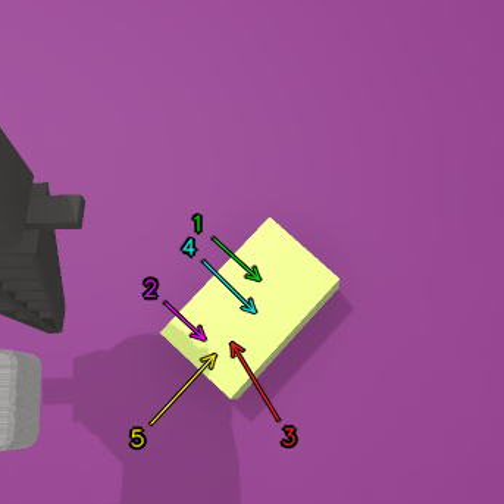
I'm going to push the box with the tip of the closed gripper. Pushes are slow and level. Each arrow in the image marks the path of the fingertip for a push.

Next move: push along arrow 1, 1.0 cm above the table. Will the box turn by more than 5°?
Yes
